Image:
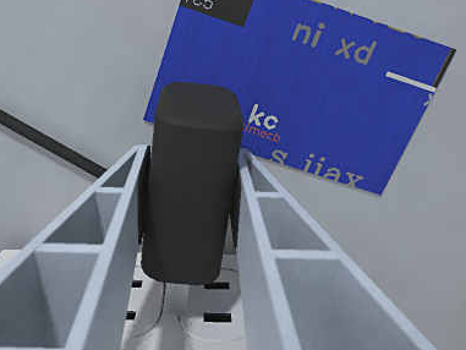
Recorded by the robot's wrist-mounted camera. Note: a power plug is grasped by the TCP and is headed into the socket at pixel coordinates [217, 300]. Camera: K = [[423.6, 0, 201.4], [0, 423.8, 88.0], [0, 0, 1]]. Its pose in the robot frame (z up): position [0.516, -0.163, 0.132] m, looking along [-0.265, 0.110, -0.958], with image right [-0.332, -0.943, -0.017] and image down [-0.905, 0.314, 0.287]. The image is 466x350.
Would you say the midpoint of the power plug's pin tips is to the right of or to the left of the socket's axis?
left
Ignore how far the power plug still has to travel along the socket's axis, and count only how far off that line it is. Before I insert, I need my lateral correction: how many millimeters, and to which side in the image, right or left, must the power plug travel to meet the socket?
13 mm, right
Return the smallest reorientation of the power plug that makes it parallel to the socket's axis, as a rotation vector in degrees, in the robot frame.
[0, 0, 6]
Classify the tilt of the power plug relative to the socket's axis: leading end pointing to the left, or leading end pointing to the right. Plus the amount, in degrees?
6° left
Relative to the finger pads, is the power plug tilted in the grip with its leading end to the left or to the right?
left
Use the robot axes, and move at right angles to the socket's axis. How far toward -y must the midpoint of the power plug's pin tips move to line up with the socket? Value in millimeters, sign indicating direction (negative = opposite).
12
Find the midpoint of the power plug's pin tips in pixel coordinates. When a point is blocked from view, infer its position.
x=175, y=297
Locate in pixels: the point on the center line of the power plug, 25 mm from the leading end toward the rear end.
x=184, y=226
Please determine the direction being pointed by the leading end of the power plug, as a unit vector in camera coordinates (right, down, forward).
[-0.12, 0.95, 0.29]
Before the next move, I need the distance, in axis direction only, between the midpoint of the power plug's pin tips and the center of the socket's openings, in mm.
2
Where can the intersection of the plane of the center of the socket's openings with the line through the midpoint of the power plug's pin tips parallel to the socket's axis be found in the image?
x=175, y=301
